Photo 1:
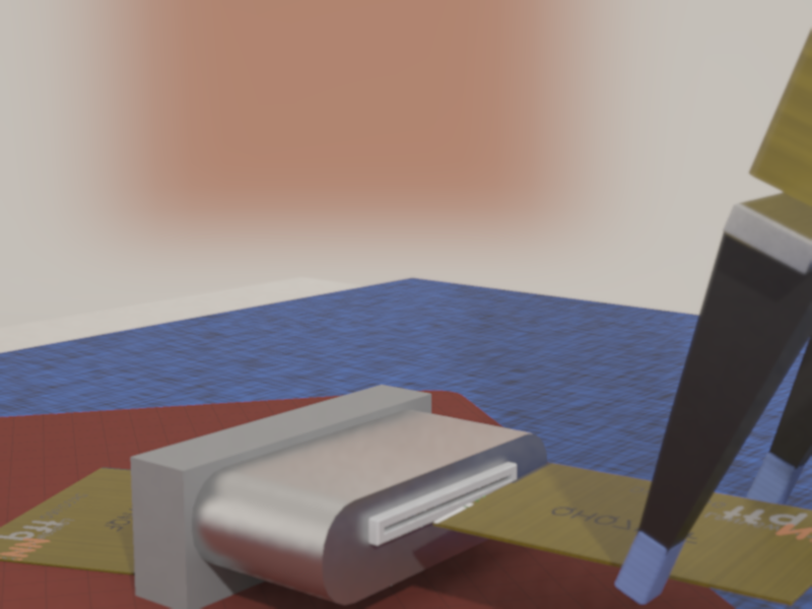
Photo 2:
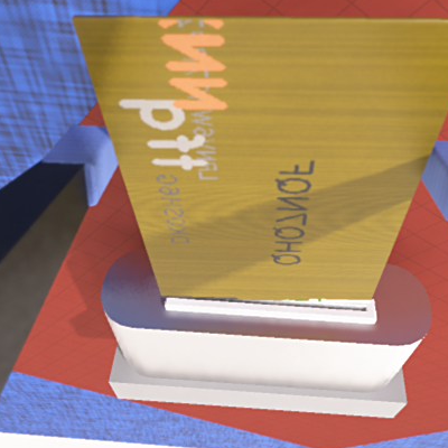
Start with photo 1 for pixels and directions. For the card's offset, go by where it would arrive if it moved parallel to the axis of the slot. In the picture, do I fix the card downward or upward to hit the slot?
Fix it downward in the picture.
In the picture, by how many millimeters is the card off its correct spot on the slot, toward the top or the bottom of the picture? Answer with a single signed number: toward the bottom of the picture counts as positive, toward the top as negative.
-4.9 mm
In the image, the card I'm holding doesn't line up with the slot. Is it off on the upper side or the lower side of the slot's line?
upper
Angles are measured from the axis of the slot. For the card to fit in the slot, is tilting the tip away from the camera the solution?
Yes
